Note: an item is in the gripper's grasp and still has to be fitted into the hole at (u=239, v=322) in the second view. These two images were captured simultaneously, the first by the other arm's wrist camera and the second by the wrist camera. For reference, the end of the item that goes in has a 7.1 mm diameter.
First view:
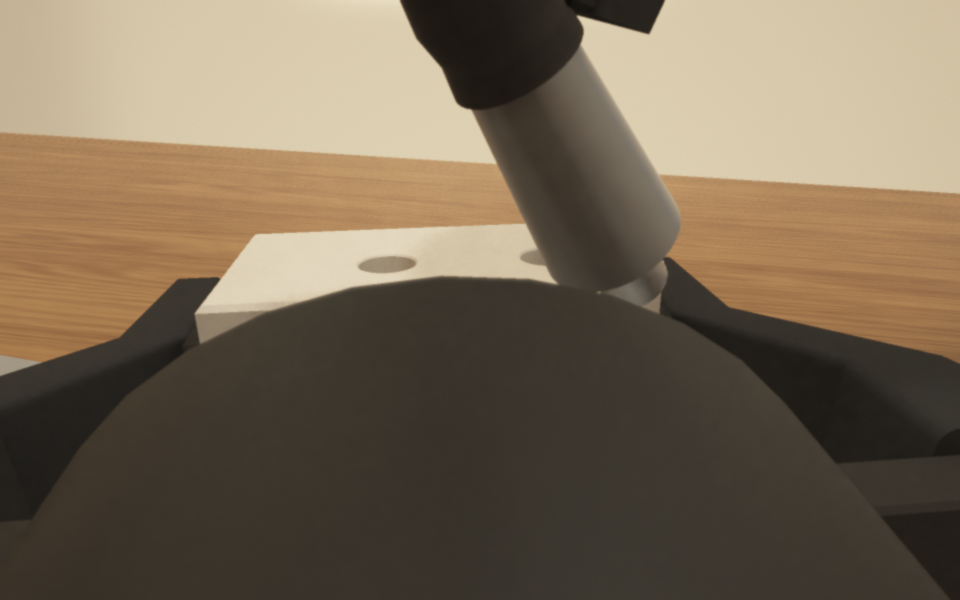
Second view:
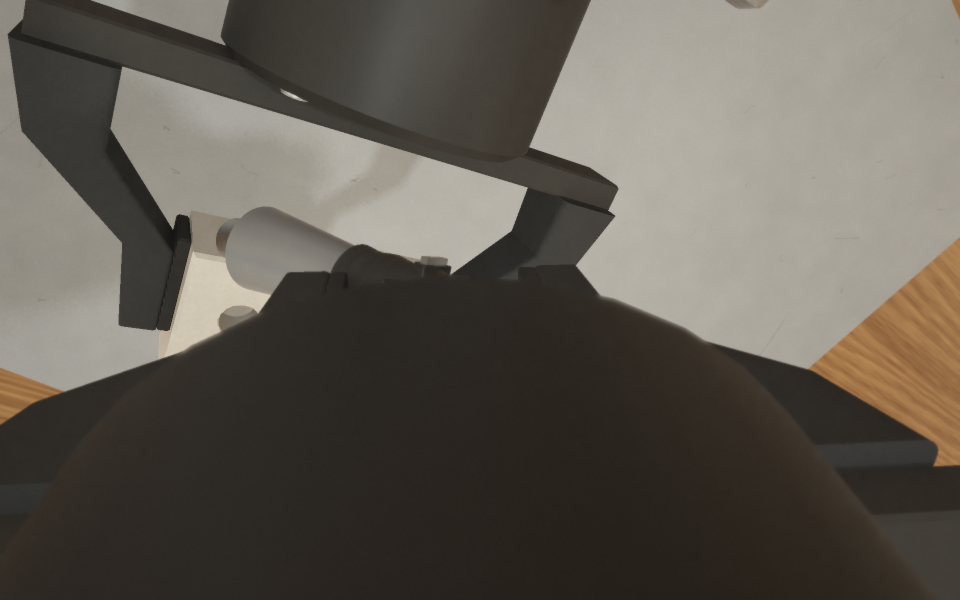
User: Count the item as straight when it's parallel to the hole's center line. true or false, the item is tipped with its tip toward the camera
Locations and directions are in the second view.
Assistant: false
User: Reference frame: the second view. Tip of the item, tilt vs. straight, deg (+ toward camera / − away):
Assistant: -9°
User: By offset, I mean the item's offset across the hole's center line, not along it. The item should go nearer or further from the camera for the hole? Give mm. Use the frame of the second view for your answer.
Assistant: Further, 19 mm.
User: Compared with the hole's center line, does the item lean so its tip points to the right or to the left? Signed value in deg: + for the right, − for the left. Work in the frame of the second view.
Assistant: -35
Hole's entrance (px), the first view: (548, 256)
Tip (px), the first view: (634, 283)
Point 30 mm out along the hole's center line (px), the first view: (553, 3)
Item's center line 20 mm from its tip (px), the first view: (556, 136)
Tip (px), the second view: (233, 238)
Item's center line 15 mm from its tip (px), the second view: (295, 260)
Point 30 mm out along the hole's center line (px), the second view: (253, 437)
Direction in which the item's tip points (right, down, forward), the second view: [-0.82, -0.27, 0.50]
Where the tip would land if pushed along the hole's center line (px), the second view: (232, 230)
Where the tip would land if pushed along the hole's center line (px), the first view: (633, 306)
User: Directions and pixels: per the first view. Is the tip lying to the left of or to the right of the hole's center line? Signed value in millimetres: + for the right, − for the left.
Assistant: 10
